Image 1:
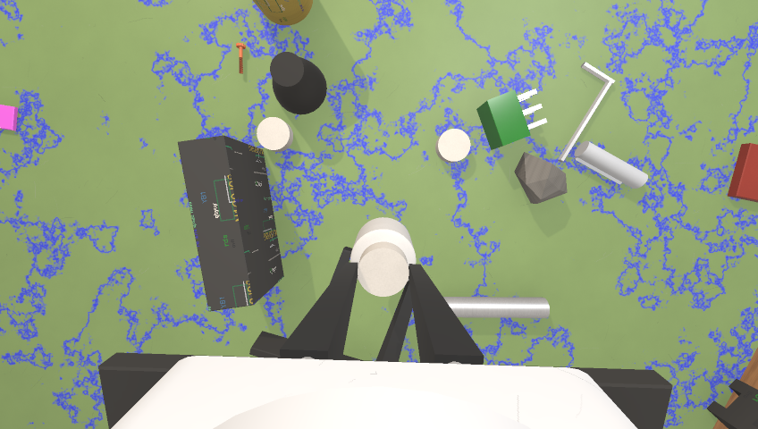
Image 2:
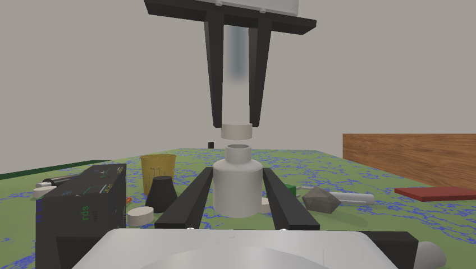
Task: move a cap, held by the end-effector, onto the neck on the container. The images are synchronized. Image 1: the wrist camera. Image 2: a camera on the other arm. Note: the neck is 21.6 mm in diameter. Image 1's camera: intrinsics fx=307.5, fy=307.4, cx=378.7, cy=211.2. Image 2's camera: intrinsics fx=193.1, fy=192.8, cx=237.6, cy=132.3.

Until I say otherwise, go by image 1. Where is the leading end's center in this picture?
x=383, y=264
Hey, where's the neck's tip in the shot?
x=382, y=270
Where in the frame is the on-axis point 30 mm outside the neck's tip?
x=382, y=294
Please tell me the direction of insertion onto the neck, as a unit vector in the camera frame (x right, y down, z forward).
[0.02, -0.19, 0.98]
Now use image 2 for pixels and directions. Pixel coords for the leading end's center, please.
x=236, y=137
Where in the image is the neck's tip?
x=238, y=146
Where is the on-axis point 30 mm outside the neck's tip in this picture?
x=238, y=109
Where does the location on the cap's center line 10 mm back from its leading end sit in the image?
x=236, y=125
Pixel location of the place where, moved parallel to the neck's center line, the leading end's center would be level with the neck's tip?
x=236, y=144
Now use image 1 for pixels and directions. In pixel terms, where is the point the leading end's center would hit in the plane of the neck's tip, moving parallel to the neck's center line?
x=383, y=260
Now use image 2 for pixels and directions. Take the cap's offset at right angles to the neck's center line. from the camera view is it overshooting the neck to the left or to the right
to the left
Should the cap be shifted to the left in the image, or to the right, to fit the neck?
It should be shifted to the right.
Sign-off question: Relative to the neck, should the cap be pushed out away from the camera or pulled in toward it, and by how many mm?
In toward the camera, 5.9 mm
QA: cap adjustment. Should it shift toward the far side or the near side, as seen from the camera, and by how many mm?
Near side, 5.9 mm
